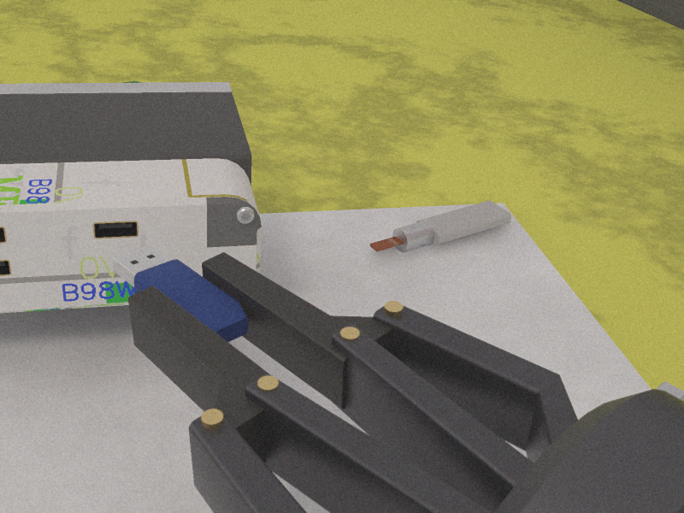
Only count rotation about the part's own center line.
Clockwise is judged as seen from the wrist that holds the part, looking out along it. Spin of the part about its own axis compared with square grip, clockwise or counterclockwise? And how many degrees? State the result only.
6 degrees clockwise

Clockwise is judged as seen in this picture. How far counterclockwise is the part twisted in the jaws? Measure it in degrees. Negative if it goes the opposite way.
-6
